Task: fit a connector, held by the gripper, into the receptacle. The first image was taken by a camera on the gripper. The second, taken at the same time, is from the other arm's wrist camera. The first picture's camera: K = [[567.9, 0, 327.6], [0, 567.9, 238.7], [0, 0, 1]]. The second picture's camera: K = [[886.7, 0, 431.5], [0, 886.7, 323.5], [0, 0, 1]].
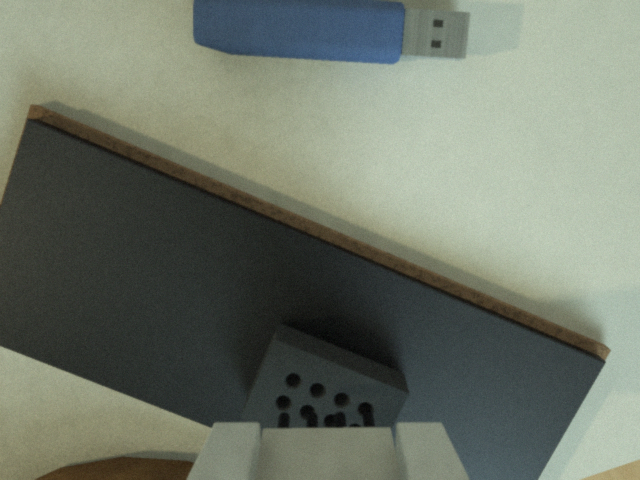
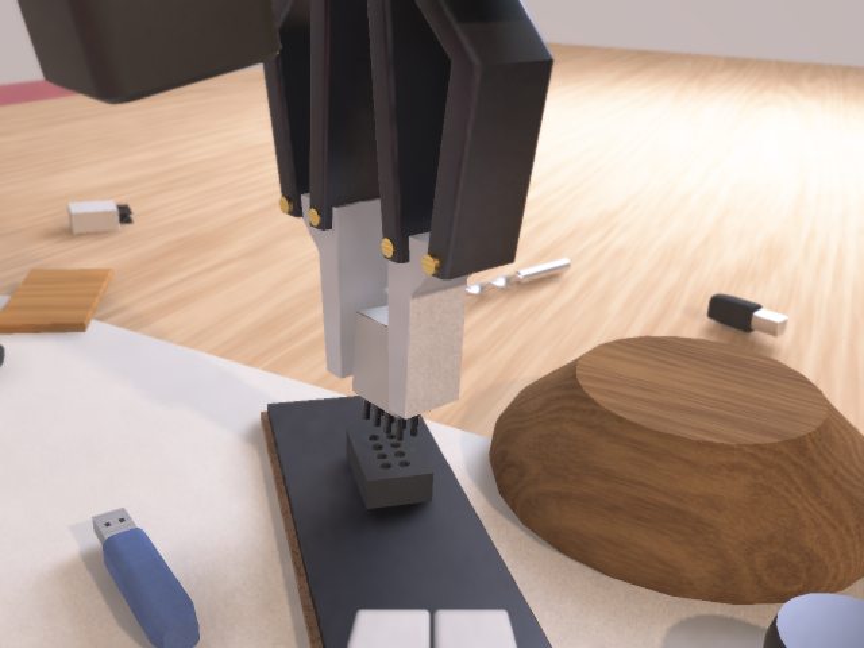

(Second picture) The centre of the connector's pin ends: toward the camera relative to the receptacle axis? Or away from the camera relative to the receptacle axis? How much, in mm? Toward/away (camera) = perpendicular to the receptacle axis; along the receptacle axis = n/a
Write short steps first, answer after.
The second picture: tip at (389, 426), receptacle at (388, 450)
The first picture: tip at (326, 428), receptacle at (324, 406)
Let g be the gap along the axis, d the offset away from the second picture's camera, and s the offset to the right in the second picture
s ≈ 0.2 mm
In the second picture it looks 6.5 mm out along the axis: 0.86 g + 0.51 d = 6.5
In the first picture it looks 0.5 mm across the axis (right is positive): 0.82 d - 0.58 s = 0.5
Solving: g = 7.1 mm, d = 0.8 mm
=> Away, 0.8 mm

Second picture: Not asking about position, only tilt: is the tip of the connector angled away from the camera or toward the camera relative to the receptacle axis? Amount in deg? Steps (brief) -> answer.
If it were straight, the connector would be seen about 61° from end-on
It's seen about 64° from end-on
Its tail end leans 64 - 61 = 3° away from the camera, so its tip points toward the camera
=> Toward, 3°

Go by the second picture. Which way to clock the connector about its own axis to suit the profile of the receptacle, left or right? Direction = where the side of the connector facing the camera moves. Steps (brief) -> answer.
Across its tip, its midline runs from (379, 429) to (399, 423)
Matched to the receptacle, that would run from (377, 427) to (401, 425)
So it's rolled about 23° right
=> Left
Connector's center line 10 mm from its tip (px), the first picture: (326, 464)
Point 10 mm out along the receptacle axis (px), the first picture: (323, 434)
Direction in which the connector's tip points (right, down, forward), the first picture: [-0.02, -0.27, 0.96]
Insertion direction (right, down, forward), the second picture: [-0.04, 0.92, 0.38]
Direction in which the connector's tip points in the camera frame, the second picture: [-0.07, 0.94, 0.32]
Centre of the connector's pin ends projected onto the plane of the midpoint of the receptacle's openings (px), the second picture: (389, 449)
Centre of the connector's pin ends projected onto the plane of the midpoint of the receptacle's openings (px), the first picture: (326, 409)
